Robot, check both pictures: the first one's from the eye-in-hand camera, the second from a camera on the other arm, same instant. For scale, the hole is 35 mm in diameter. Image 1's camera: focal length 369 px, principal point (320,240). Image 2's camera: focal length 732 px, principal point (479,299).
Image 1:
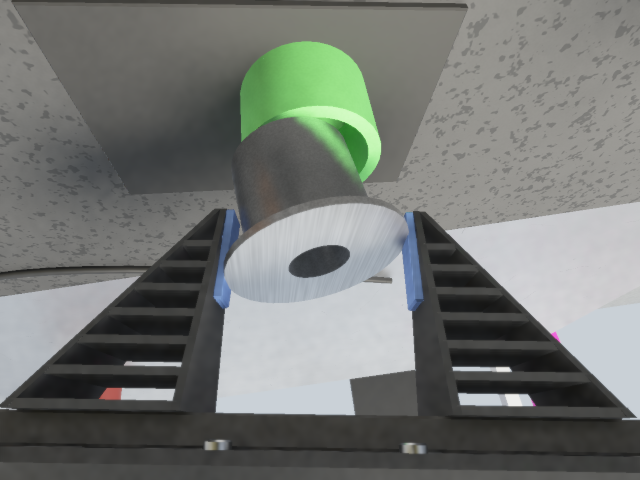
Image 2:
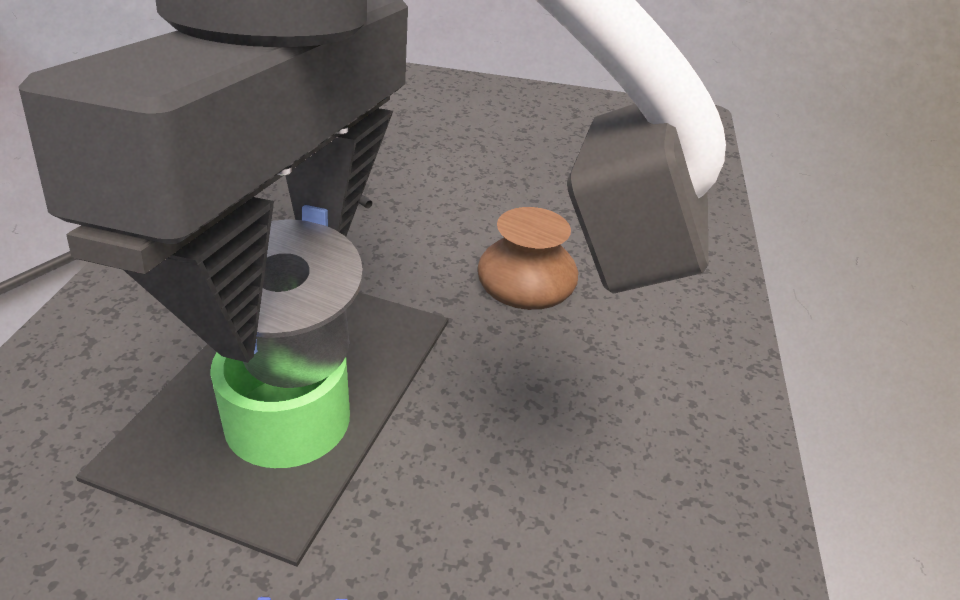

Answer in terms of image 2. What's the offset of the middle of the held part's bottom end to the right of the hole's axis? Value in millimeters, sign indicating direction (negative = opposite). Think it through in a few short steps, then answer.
Leading end at (295,344), hole at (279,362)
Gap along the axis ≈ 2.6 mm
Pushed straight in, it lands at (296,350)
Its miss has a component of 18.4 px to the right
Scale that way ≈ 3.16 px/mm
Offset = 18.4 / 3.16 = 5.8 mm
Answer: 5.8

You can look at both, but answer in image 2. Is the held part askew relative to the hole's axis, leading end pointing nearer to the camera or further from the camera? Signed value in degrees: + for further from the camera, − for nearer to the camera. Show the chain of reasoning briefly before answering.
If it were straight, the held part would be seen about 48° from end-on
It's seen about 40° from end-on
Its tail end leans 48 - 40 = 8° nearer to the camera, so its leading end points further from the camera
Answer: 8

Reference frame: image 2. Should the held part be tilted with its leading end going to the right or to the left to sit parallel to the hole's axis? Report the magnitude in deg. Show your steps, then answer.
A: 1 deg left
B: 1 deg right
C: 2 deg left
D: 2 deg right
Leading end at (295,344)
30 mm back along its center line: (283,281)
If it were straight, that would be at (286,272)
The difference has a component of 4.4 px to the left
At about 3.43 px/mm, that's 4.4 / 3.43 = 1.3 mm
Its tail end leans asin(1.3 / 30) = 2° that way, so its leading end points to the right
Answer: C

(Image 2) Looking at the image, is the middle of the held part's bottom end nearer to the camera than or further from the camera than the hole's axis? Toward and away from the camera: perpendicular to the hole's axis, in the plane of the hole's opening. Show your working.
Image 2: leading end at (295,344), hole at (279,362)
Image 1: leading end at (290,164), hole at (312,161)
Let g be the gap along the axis, d the offset away from image 2's camera, and s the offset to the right in image 2
s ≈ 5.8 mm
In image 2 it looks 4.8 mm out along the axis: 0.73 g + 0.69 d - 0.01 s = 4.8
In image 1 it looks -6.6 mm across the axis (right is positive): -0.89 d - 0.46 s = -6.6
Solving: g = 2.5 mm, d = 4.4 mm
Answer: further
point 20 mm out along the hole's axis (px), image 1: (320,215)
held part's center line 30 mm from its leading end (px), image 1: (315,249)
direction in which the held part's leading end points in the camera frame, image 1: [-0.26, -0.83, 0.50]
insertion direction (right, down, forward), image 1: [-0.12, -0.87, 0.48]
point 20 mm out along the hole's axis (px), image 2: (272,315)
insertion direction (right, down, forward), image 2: [-0.07, 0.77, 0.63]
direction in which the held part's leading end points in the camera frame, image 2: [-0.06, 0.68, 0.73]
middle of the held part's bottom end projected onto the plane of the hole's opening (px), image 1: (289,157)

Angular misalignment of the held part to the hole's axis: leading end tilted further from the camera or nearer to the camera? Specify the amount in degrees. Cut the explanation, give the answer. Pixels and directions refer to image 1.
further, 2 deg
